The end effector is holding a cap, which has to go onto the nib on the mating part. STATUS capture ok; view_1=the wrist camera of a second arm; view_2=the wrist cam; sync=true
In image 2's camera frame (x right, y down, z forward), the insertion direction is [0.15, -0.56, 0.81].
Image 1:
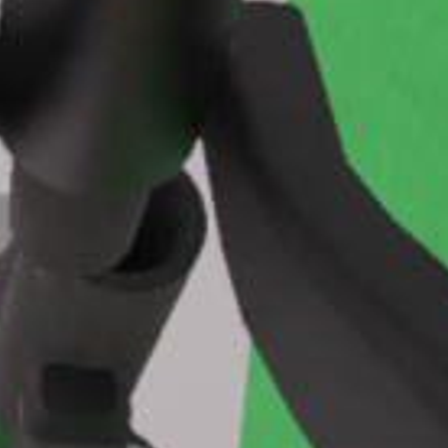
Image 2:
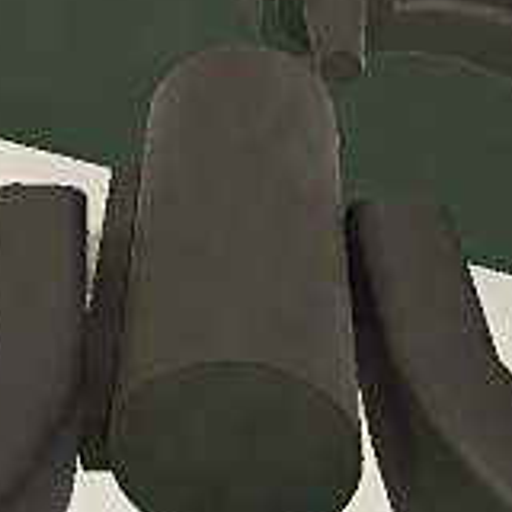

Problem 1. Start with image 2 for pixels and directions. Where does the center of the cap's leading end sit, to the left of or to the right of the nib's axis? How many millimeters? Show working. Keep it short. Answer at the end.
Leading end at (240, 123), nib at (341, 67)
Gap along the axis ≈ 0.9 mm
Pushed straight on, it lands at (240, 118)
Its miss has a component of 103.0 px to the left
Scale that way ≈ 11.56 px/mm
Offset = 103.0 / 11.56 = 8.9 mm
=> 8.9 mm left
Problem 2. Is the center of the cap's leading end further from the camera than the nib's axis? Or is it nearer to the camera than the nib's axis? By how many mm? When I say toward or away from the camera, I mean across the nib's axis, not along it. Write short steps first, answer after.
Image 2: leading end at (240, 123), nib at (341, 67)
Image 1: leading end at (120, 208), nib at (58, 279)
Let g be the gap along the axis, d the offset away from image 2's camera, and s the offset to the right in image 2
s ≈ -8.9 mm
In image 2 it looks 4.0 mm out along the axis: 0.53 g + 0.85 d + 0.05 s = 4.0
In image 1 it looks 4.3 mm across the axis (right is positive): 1.0 d + 0.04 s = 4.3
Solving: g = 0.9 mm, d = 4.7 mm
=> 4.7 mm further
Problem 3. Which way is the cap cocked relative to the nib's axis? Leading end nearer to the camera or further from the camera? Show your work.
Leading end at (240, 123)
30 mm back along its center line: (235, 337)
If it were straight, that would be at (240, 353)
The difference has a component of 15.8 px nearer to the camera
At about 10.3 px/mm, that's 15.8 / 10.3 = 1.5 mm
Its tail end leans asin(1.5 / 30) = 3° that way, so its leading end points further from the camera
=> further
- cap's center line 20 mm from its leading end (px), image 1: (86, 301)
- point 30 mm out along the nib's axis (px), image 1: (30, 411)
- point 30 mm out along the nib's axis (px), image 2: (365, 292)
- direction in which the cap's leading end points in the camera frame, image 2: [0.17, -0.52, 0.84]
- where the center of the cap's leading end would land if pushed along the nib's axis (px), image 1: (122, 204)
